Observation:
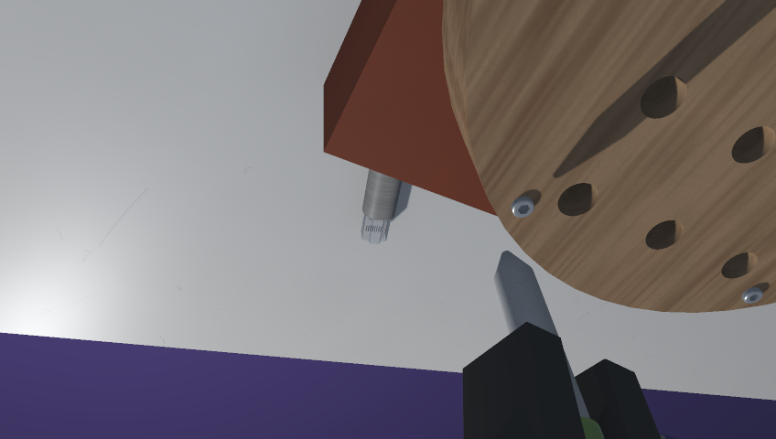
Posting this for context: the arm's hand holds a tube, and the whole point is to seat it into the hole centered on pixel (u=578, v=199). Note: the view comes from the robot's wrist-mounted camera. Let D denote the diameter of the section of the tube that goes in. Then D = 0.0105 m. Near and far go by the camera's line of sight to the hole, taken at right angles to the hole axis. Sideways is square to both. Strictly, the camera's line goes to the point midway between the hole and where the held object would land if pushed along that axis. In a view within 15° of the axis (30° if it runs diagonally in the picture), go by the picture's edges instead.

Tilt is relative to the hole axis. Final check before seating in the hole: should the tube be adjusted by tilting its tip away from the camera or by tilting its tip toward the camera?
It should be adjusted by tilting its tip 3° toward the camera.
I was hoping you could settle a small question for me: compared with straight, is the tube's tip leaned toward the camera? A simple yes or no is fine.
No
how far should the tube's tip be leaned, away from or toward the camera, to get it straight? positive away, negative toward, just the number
-3°
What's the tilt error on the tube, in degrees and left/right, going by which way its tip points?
2° right
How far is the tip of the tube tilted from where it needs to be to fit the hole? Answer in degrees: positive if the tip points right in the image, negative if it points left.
+2°
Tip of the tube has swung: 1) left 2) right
2
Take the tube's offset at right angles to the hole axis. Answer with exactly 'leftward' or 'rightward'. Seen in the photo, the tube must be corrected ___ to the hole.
rightward
